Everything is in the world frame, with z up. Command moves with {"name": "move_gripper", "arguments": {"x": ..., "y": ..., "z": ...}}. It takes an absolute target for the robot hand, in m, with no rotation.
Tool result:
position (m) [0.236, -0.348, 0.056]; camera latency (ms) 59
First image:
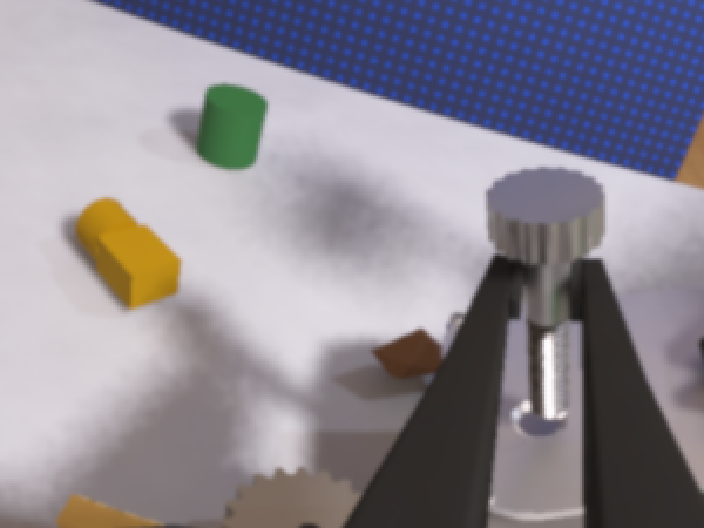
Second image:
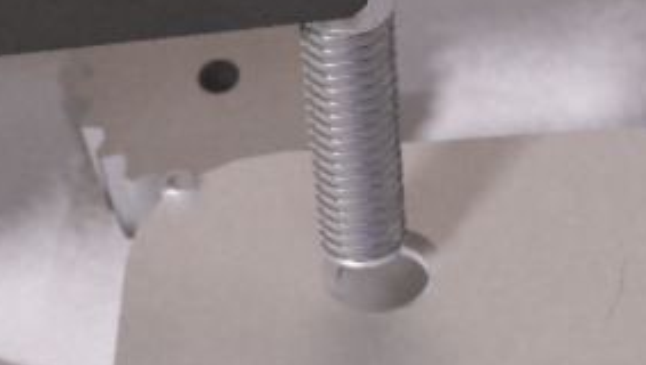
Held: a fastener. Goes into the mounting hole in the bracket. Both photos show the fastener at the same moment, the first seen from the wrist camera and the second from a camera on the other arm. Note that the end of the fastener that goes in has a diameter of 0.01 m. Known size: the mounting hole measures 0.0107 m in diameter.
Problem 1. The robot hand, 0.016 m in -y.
{"name": "move_gripper", "arguments": {"x": 0.236, "y": -0.364, "z": 0.056}}
